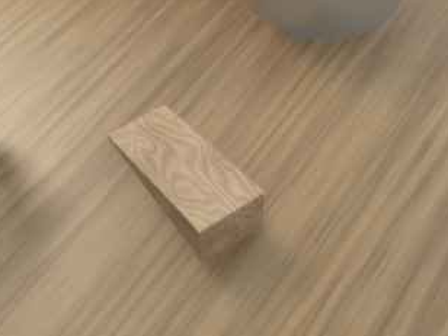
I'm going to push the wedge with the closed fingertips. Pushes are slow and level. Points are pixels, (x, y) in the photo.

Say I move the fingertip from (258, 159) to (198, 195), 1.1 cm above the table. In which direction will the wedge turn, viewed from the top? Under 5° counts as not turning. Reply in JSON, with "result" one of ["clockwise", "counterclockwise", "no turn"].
{"result": "clockwise"}
